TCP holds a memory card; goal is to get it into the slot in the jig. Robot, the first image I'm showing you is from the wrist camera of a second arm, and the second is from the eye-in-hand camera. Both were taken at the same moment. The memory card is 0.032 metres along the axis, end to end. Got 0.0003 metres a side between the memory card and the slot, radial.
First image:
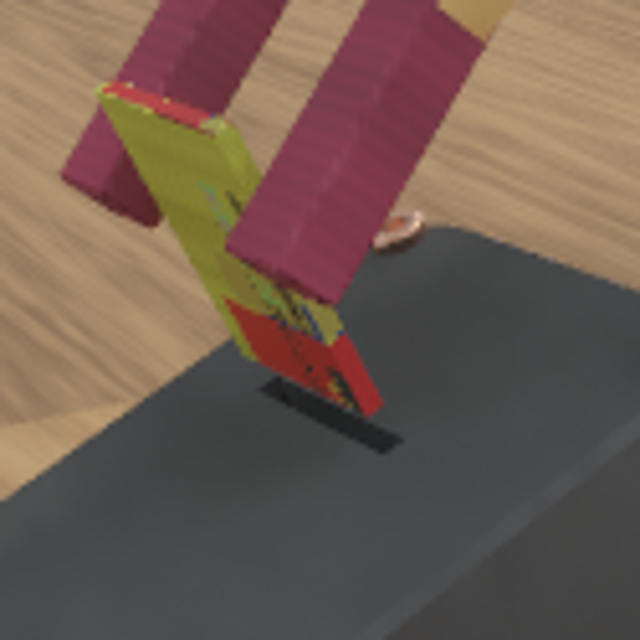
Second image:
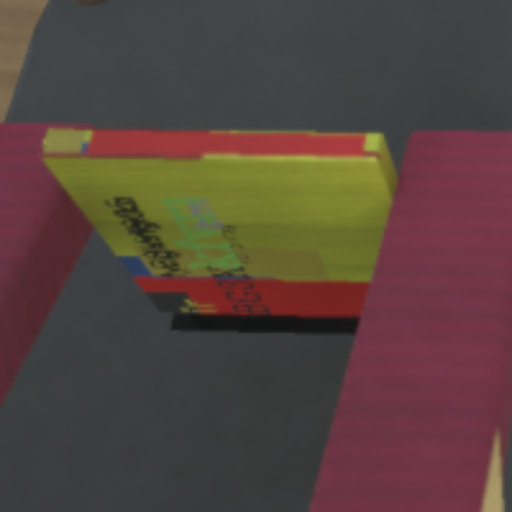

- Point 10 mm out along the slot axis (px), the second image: [285, 281]
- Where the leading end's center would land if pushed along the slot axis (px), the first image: [328, 413]
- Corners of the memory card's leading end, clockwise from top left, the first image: [243, 355], [259, 343], [384, 405], [367, 418]
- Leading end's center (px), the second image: [299, 303]
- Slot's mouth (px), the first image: [328, 413]
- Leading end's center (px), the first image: [311, 379]
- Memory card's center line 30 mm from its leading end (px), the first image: [170, 123]
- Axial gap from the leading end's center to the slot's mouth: 4.2 mm
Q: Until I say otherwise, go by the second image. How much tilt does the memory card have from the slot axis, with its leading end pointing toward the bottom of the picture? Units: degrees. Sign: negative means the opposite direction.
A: 2
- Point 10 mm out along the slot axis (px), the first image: [286, 331]
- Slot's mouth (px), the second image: [308, 318]
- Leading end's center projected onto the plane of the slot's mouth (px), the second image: [308, 318]
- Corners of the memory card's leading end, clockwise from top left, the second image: [167, 289], [437, 294], [434, 319], [161, 313]
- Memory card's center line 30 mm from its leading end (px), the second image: [218, 155]
